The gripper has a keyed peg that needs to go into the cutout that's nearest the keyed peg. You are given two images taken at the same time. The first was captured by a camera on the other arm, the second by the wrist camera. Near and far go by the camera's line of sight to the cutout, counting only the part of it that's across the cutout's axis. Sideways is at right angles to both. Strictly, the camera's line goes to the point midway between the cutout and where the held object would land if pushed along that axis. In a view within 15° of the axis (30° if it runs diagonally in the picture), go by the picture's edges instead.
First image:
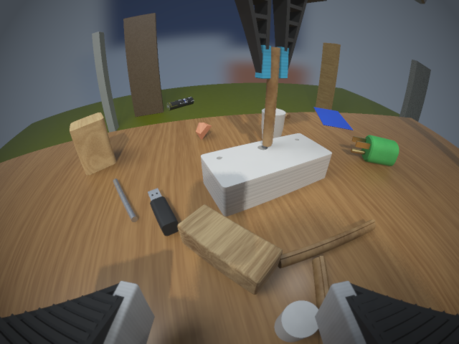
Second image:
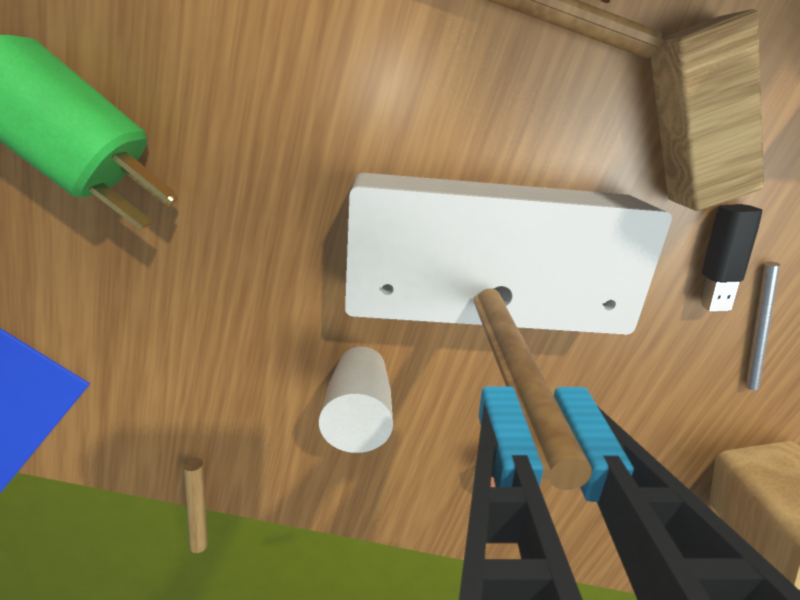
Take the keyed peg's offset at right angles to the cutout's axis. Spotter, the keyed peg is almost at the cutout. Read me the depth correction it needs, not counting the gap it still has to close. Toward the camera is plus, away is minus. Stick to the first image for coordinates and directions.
+2.5 mm
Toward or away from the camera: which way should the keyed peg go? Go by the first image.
Toward the camera
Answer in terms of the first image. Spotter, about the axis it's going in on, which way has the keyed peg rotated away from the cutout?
Counterclockwise
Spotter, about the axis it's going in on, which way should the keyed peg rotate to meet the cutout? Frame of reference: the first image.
Clockwise
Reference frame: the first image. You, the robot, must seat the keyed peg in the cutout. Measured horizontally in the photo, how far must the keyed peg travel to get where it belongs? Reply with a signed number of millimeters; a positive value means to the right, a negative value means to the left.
-3.1 mm
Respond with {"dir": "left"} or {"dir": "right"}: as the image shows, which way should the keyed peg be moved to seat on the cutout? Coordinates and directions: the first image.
{"dir": "left"}
